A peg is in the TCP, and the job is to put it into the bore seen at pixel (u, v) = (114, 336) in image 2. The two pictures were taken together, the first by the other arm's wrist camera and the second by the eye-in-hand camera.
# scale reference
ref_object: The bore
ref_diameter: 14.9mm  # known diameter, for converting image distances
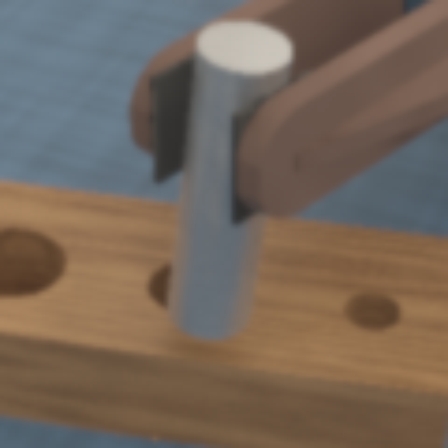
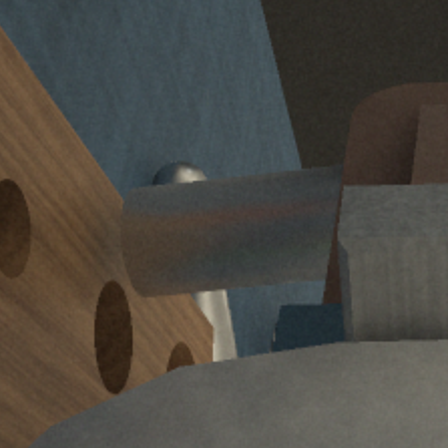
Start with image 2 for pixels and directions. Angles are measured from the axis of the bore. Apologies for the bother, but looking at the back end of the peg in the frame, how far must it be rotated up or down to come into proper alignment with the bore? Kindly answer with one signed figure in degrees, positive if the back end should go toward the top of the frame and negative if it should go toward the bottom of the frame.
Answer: -2°
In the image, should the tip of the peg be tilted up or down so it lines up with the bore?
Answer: up
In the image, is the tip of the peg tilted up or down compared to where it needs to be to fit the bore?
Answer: down
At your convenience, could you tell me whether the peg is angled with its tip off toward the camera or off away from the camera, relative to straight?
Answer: Away
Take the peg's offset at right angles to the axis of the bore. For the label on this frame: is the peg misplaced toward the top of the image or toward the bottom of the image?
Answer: Top
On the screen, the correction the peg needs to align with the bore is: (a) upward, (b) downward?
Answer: (b) downward
